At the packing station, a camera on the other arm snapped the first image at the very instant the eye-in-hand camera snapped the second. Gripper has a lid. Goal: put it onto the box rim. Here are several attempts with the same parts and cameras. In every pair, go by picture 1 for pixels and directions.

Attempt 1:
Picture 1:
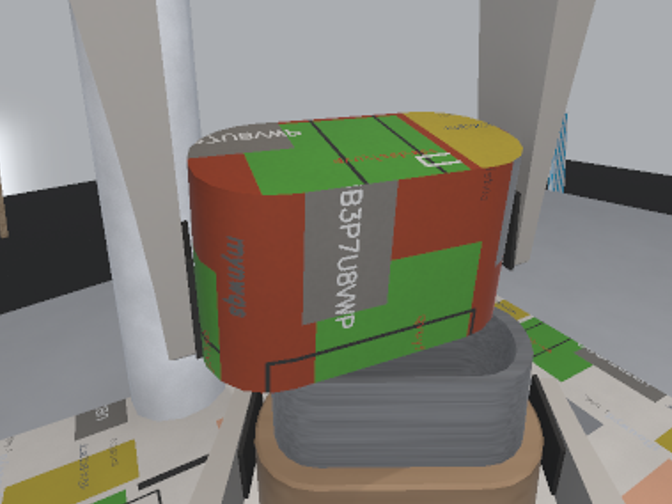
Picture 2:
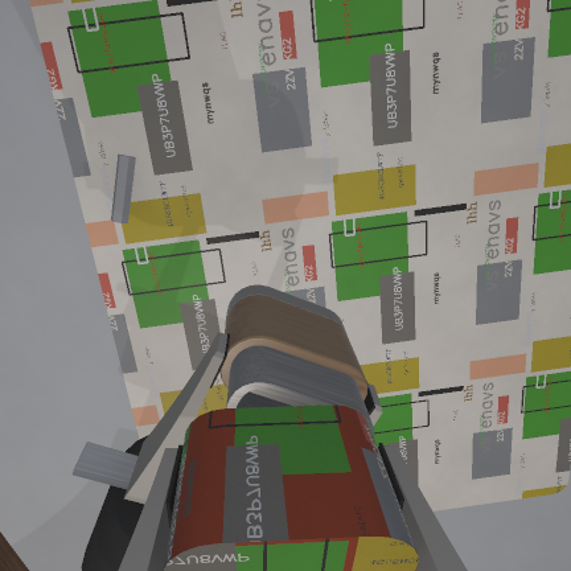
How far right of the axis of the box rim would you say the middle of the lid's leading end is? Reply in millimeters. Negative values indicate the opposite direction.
-8.4

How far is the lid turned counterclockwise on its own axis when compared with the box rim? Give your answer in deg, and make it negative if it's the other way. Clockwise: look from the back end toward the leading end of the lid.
23

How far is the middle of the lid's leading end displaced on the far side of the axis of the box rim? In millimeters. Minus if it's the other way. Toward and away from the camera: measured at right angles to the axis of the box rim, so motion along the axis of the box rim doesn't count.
-1.3

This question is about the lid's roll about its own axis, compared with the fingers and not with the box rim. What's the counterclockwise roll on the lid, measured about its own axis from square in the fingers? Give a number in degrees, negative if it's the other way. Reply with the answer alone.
0
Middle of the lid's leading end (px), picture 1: (356, 307)
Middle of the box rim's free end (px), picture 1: (400, 337)
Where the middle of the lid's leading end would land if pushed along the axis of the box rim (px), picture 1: (356, 341)

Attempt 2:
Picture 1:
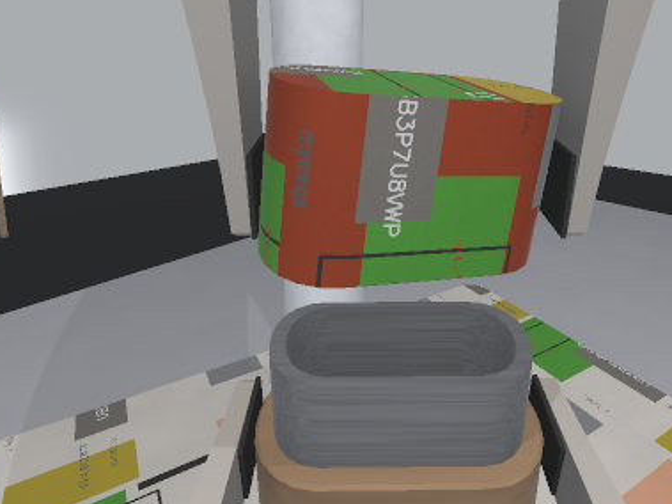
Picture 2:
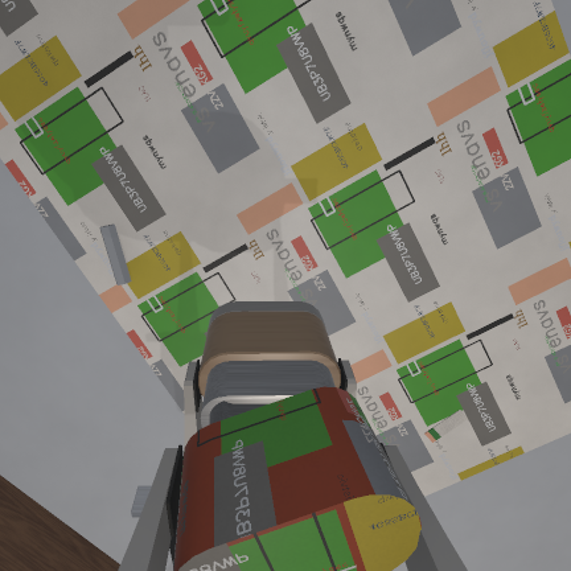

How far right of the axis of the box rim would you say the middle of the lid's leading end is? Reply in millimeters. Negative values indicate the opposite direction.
-0.9

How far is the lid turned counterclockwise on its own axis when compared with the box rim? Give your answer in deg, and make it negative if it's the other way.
17

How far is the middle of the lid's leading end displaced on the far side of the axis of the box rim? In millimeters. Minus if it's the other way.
8.3

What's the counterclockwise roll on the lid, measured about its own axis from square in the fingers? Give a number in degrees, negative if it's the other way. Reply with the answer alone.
17
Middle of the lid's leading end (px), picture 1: (398, 244)
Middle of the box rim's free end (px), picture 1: (400, 337)
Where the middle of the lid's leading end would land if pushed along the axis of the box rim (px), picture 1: (396, 309)

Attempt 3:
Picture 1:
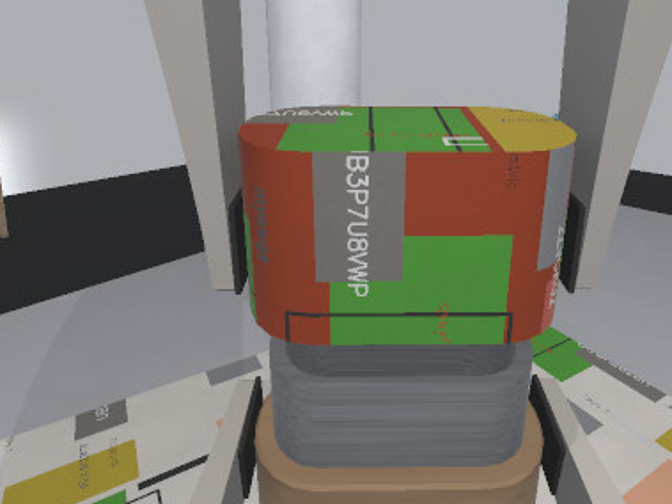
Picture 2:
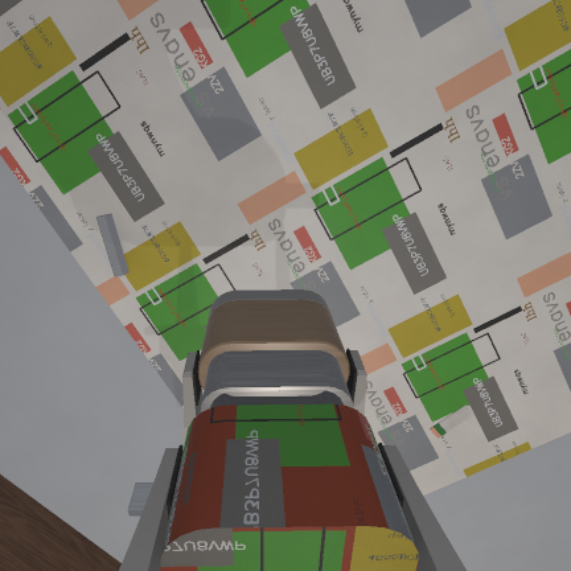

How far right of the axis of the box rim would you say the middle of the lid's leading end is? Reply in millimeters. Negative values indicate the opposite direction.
0.0

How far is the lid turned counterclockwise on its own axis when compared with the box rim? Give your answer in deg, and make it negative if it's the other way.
0

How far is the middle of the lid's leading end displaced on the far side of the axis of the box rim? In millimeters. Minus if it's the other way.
0.0

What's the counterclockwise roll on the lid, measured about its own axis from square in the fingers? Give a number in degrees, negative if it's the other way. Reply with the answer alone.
0
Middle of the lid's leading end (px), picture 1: (401, 293)
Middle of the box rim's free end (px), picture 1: (400, 337)
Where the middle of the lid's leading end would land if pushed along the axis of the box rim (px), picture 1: (400, 337)
